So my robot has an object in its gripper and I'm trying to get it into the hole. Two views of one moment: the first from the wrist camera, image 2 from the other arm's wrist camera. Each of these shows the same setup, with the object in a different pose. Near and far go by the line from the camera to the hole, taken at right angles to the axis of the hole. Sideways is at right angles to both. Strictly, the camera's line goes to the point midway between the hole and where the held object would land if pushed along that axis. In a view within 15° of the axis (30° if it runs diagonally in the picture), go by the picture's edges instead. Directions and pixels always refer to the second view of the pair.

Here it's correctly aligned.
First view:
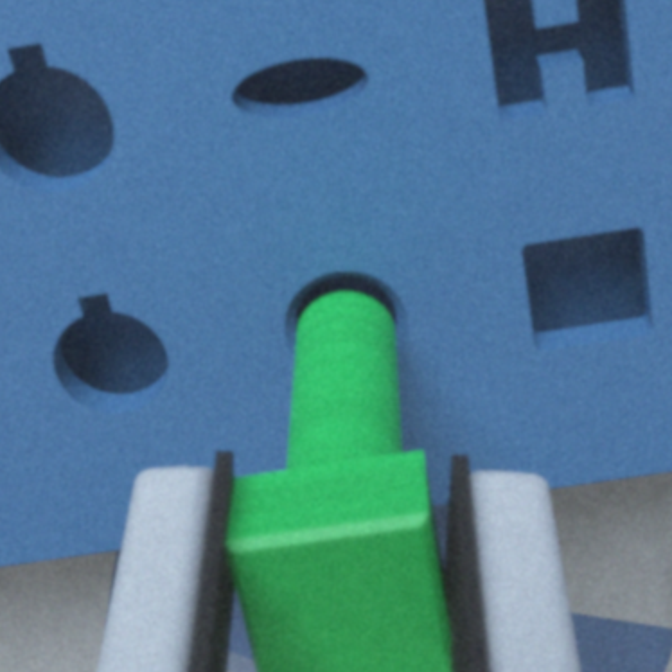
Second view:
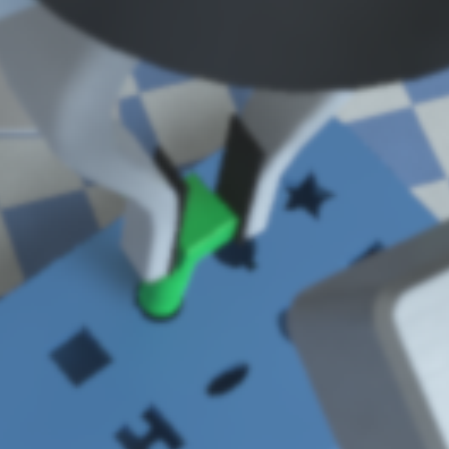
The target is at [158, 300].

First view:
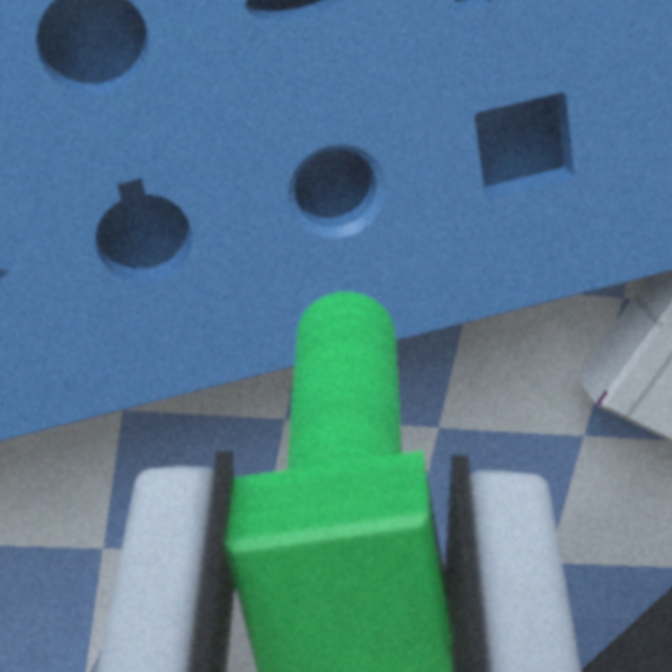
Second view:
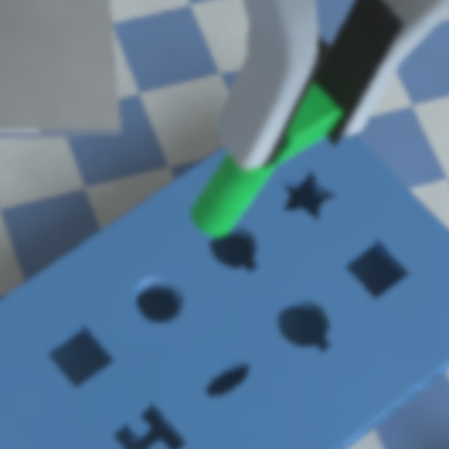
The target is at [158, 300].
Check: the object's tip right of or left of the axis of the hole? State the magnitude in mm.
3.6 mm right

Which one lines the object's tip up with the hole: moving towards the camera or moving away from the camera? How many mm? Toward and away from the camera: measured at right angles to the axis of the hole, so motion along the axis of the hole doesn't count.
3.9 mm towards

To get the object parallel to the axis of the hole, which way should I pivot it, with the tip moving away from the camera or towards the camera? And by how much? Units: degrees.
8.7° away
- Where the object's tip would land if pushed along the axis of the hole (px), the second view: [181, 290]
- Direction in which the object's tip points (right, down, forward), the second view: [-0.23, 0.48, 0.85]
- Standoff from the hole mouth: 30.3 mm

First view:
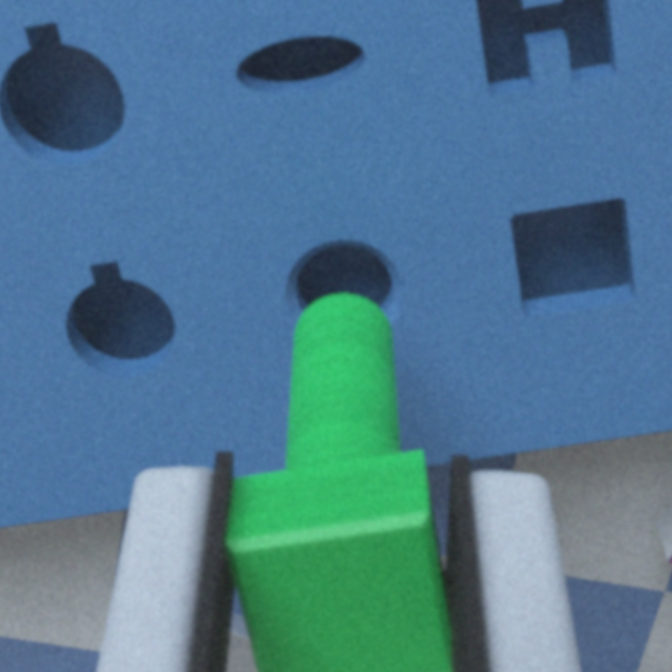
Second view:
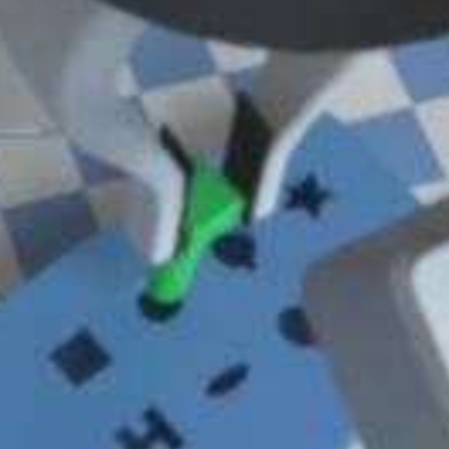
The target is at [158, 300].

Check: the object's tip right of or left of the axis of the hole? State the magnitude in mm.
0.1 mm right

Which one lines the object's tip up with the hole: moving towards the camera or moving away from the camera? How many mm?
0.0 mm

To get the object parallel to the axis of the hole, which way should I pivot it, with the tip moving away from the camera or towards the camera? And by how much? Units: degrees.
0.3° towards
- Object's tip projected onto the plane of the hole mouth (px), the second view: [158, 300]
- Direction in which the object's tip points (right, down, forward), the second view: [-0.04, 0.41, 0.91]
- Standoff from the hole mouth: 7.9 mm

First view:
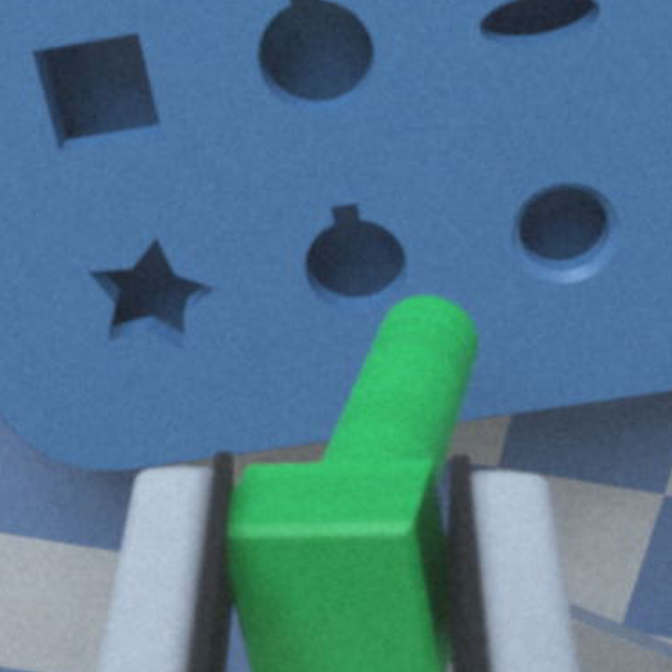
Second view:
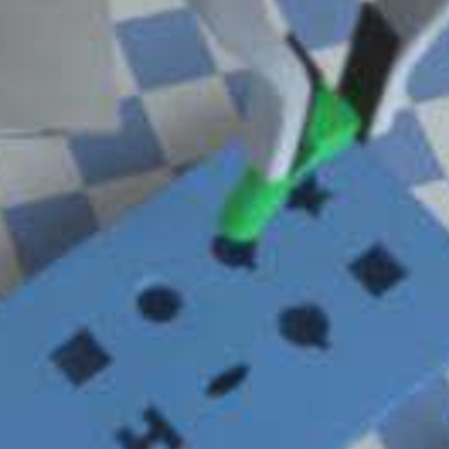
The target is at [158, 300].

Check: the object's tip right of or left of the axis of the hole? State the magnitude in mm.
8.2 mm right

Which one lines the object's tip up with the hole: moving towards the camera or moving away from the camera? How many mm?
10.8 mm towards

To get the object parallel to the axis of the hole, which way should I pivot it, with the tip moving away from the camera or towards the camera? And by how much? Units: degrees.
9.6° away
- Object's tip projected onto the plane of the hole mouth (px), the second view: [215, 270]
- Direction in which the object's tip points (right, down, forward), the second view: [-0.23, 0.49, 0.84]
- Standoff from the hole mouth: 19.9 mm
